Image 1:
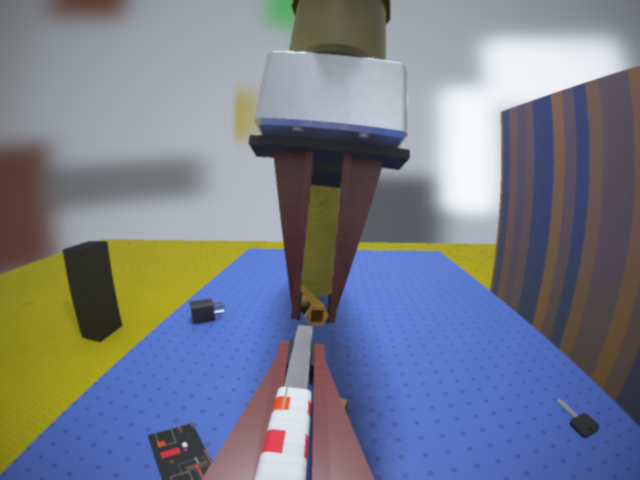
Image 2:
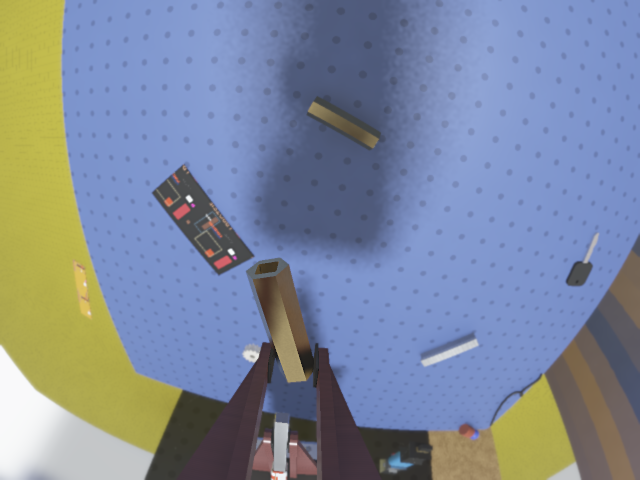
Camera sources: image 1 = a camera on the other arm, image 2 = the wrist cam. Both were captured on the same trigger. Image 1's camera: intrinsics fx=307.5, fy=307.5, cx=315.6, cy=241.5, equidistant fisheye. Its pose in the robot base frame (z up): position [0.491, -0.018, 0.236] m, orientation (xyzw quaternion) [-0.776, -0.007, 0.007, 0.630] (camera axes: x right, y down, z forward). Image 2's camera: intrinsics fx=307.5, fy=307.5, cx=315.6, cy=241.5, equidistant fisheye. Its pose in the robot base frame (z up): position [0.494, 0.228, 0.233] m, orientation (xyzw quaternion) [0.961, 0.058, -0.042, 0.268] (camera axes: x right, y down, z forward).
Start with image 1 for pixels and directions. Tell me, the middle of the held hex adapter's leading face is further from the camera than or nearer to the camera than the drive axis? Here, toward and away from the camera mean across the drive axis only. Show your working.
Image 1: leading end at (317, 315), drive at (304, 332)
Image 2: leading end at (298, 370), drive at (282, 417)
Let g be the gap along the axis, d the offset away from image 1's camera, and s the offset to the right in image 1
s ≈ 4.9 mm
In image 1 it looks 9.7 mm out along the axis: 0.35 g - 0.93 d + 0.05 s = 9.7
In image 2 it looks 18.6 mm out along the axis: 0.56 g + 0.83 d - 0.02 s = 18.6
Solving: g = 31.1 mm, d = 1.5 mm
Answer: Further
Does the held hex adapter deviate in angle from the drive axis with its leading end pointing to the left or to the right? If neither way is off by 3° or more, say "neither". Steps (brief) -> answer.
Leading end at (317, 315)
30 mm back along its center line: (304, 300)
If it were straight, that would be at (317, 301)
The difference has a component of 13.5 px to the left
At about 1.61 px/mm, that's 13.5 / 1.61 = 8.4 mm
Its rear end leans asin(8.4 / 30) = 16° that way, so its leading end points to the right
Answer: Right
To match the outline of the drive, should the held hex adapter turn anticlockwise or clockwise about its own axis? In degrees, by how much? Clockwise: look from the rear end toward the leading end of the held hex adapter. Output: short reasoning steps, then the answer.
Across its leading end, its midline runs from (305, 315) to (328, 315)
Matched to the drive, that would run from (305, 315) to (328, 315)
So it's rolled about 0°
Answer: 0°
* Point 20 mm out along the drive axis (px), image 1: (307, 318)
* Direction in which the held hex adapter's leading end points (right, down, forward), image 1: [0.26, 0.09, -0.96]
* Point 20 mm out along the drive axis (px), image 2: (283, 390)
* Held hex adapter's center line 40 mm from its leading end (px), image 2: (270, 281)
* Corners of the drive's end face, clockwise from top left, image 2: (275, 411), (289, 412), (288, 424), (274, 422)
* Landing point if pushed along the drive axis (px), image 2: (293, 415)
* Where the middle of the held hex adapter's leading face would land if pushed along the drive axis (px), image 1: (315, 336)
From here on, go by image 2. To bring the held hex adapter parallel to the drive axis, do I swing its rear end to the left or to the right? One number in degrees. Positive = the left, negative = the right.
-16
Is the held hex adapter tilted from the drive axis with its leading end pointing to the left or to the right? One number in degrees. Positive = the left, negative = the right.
-16
